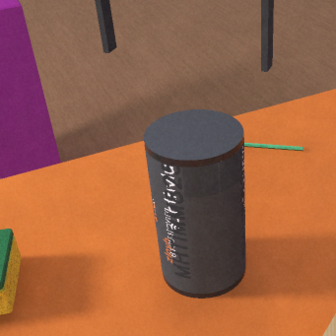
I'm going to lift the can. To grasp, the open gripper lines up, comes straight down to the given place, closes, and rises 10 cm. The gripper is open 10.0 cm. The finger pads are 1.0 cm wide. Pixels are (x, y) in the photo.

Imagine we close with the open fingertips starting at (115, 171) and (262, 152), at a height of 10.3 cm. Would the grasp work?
Yes
